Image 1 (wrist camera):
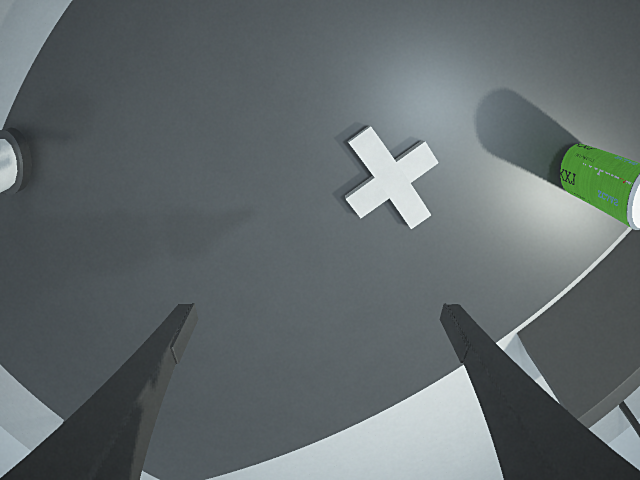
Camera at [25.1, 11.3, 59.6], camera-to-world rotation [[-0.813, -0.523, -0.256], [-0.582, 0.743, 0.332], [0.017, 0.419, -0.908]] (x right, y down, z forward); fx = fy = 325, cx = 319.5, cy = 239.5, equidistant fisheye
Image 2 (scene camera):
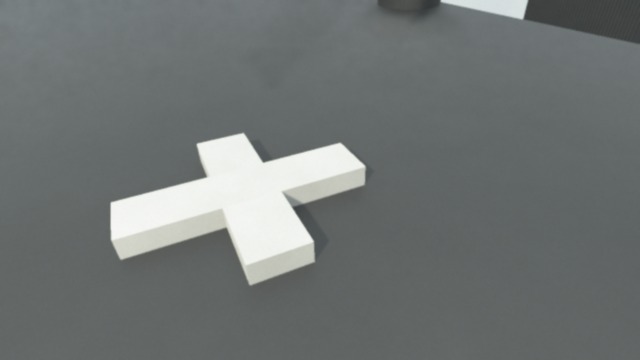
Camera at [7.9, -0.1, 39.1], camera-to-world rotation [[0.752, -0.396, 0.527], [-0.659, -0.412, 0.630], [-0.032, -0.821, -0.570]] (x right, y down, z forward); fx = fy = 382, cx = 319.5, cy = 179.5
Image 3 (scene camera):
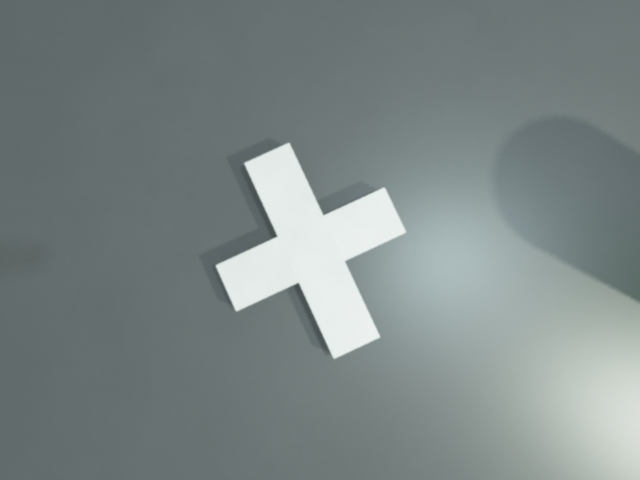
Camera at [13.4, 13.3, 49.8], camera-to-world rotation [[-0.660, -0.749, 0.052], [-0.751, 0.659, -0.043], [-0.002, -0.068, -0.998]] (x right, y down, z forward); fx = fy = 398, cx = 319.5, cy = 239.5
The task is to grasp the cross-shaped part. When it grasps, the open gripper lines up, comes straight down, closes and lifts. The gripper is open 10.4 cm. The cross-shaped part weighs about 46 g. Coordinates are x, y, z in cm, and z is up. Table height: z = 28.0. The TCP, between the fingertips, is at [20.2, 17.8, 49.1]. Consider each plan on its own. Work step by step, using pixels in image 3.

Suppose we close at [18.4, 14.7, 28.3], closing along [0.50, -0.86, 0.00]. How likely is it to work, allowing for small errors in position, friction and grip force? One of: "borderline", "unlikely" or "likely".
Open fingertips: [208, 305] and [271, 125]
Their height above the table: 0.3 cm
Way in: clear.
The fingers overlap it by 0.7 cm from their tips.
They meet a corner or a slope.
That's too steep for friction to hold.
Answer: unlikely

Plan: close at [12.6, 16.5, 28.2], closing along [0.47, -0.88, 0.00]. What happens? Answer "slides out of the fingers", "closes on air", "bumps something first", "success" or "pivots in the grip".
Open fingertips: [250, 411] and [319, 227]
Their height above the table: 0.2 cm
Way in: a finger hits the cross-shaped part at [327, 227].
Answer: bumps something first

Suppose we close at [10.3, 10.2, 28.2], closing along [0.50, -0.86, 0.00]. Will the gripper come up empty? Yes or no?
Open fingertips: [370, 364] and [429, 181]
Their height above the table: 0.2 cm
Way in: clear.
The fingers overlap it by 0.8 cm from their tips.
They only catch its edge, so the first finger pushes it aside.
Answer: Yes

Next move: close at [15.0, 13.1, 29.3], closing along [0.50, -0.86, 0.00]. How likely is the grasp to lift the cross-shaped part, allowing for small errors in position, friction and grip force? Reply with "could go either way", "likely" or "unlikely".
Open fingertips: [270, 338] and [334, 147]
Their height above the table: 1.3 cm
Way in: clear.
Between the pads: nothing. They close 0.2 cm short of it.
Answer: unlikely

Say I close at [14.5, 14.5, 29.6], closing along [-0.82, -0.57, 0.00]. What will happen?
Open fingertips: [189, 241] and [389, 290]
Their height above the table: 1.6 cm
Way in: clear.
Between the pads: nothing. They close 0.6 cm short of it.
Answer: The fingers miss it, and close on air.

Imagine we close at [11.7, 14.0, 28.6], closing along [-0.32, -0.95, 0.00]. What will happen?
Open fingertips: [240, 336] and [422, 260]
Their height above the table: 0.6 cm
Way in: clear.
The fingers overlap it by 0.5 cm from their tips.
Width at the pads: 2.5 cm
Once gripped, the pads press on it head-on.
Weight: about 46 g
Center of mass: [311, 249], 2.8 cm horizontally from the middle of where it's gripped
The pads can hold that.
Answer: It's held firmly, and lifts cleanly.

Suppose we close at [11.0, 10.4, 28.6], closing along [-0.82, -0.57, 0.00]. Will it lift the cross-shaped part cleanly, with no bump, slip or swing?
Open fingertips: [297, 241] and [487, 288]
Their height above the table: 0.6 cm
Way in: a finger hits the cross-shaped part at [296, 232].
Answer: No.
